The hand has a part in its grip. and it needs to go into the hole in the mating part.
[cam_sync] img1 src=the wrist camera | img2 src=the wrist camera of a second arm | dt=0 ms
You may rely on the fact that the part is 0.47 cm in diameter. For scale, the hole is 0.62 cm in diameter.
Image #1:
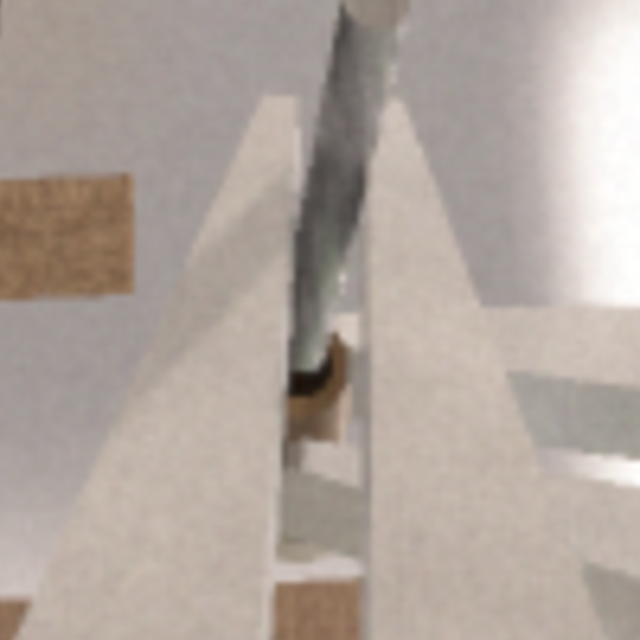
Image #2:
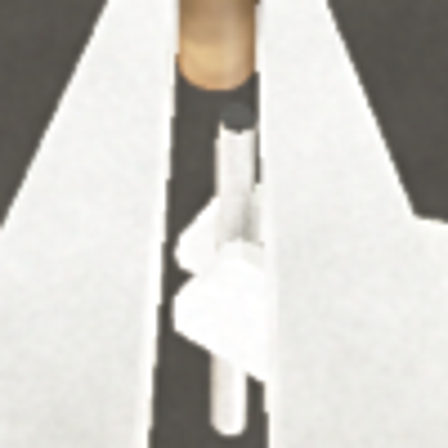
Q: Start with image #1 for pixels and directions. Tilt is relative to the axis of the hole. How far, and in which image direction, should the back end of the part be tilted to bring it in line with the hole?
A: 5.1° to the left
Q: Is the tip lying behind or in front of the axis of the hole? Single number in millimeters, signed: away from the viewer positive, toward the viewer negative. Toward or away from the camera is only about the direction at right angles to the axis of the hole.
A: -2.8
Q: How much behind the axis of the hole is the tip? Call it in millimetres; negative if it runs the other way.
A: -2.8
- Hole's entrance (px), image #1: (300, 365)
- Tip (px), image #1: (300, 346)
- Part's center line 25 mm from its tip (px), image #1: (330, 211)
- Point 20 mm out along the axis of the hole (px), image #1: (301, 265)
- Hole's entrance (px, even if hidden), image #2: (217, 57)
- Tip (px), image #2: (237, 118)
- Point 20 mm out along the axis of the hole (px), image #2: (214, 169)
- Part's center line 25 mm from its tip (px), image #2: (233, 264)
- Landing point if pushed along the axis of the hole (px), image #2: (239, 58)
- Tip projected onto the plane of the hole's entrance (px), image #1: (300, 394)
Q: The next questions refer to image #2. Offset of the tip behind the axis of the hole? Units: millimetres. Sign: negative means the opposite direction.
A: -0.1
